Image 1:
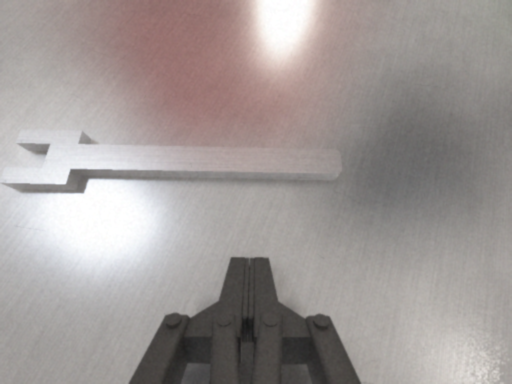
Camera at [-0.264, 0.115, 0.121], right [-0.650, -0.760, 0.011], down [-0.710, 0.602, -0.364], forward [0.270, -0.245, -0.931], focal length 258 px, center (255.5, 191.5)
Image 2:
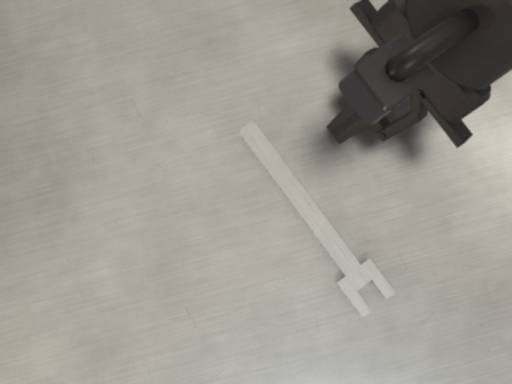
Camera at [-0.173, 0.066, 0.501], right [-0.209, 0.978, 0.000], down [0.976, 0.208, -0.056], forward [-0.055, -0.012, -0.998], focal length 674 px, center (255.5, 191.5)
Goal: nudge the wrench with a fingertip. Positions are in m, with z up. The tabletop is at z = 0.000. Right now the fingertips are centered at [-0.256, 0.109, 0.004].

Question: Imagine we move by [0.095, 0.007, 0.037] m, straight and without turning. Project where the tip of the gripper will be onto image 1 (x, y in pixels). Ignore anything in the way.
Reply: [81, 82]

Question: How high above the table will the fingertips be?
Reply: 0.041 m

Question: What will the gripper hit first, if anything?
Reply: Nothing

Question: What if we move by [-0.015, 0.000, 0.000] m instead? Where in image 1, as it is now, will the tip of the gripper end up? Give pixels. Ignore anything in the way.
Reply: [273, 296]

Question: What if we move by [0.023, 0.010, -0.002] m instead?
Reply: [201, 243]

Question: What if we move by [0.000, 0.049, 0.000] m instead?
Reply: [153, 353]

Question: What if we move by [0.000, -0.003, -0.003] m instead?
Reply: [255, 263]
